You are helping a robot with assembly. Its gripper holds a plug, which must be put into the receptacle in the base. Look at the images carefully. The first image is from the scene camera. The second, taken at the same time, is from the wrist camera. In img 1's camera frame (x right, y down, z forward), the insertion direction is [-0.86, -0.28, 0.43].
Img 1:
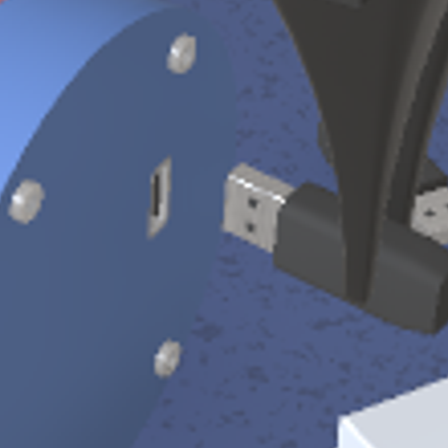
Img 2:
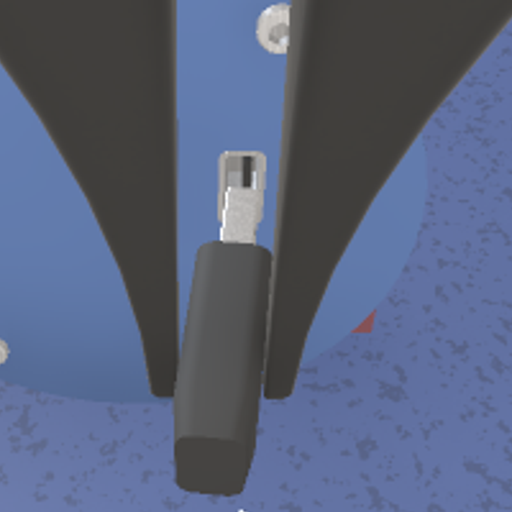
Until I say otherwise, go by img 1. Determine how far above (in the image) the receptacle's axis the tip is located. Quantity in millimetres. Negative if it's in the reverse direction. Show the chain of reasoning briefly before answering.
Tip at [231, 195], receptacle at [159, 197]
Gap along the axis ≈ 14.0 mm
Pushed straight in, it lands at [160, 169]
Its miss has a component of 26.9 px up in the image
Scale that way ≈ 5.71 px/mm
Offset = 26.9 / 5.71 = 4.7 mm
=> +4.7

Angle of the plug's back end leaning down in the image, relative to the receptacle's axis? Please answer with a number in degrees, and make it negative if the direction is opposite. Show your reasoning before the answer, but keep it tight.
Tip at [231, 195]
30 mm back along its center line: [380, 266]
If it were straight, that would be at [388, 254]
The difference has a component of 14.0 px down in the image
At about 5.99 px/mm, that's 14.0 / 5.99 = 2.3 mm
Its back end leans asin(2.3 / 30) = 4° that way, so its tip points up in the image
=> +4

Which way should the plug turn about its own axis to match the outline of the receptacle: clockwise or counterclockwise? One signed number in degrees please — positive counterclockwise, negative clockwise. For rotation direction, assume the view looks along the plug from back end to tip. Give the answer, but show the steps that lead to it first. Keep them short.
Across its tip, its midline runs from [228, 223] to [233, 168]
Matched to the receptacle, that would run from [228, 223] to [233, 168]
So it's rolled about 0°
=> 0

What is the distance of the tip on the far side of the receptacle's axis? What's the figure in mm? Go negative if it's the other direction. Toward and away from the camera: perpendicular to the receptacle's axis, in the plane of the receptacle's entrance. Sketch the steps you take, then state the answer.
Img 1: tip at [231, 195], receptacle at [159, 197]
Img 2: tip at [241, 218], receptacle at [241, 188]
Let g be the gap along the axis, d the offset away from img 1's camera, and s the offset downward in img 1
s ≈ -4.7 mm
In img 1 it looks 11.4 mm out along the axis: 0.93 g + 0.38 d = 11.4
In img 2 it looks 0.1 mm across the axis (right is positive): 0.74 d - 0.67 s = 0.1
Solving: g = 13.9 mm, d = -4.1 mm
=> -4.1

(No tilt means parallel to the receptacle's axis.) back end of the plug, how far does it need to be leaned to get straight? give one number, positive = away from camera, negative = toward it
+2°

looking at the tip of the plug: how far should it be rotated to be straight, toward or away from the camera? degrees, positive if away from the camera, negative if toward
-2°
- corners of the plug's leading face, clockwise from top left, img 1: [226, 174], [241, 161], [235, 216], [221, 229]
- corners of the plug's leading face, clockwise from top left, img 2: [227, 185], [259, 188], [255, 249], [225, 247]
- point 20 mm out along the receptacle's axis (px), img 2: [240, 278]
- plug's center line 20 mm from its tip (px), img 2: [228, 322]
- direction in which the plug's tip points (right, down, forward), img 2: [0.14, -0.79, 0.59]
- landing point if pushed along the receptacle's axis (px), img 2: [242, 156]
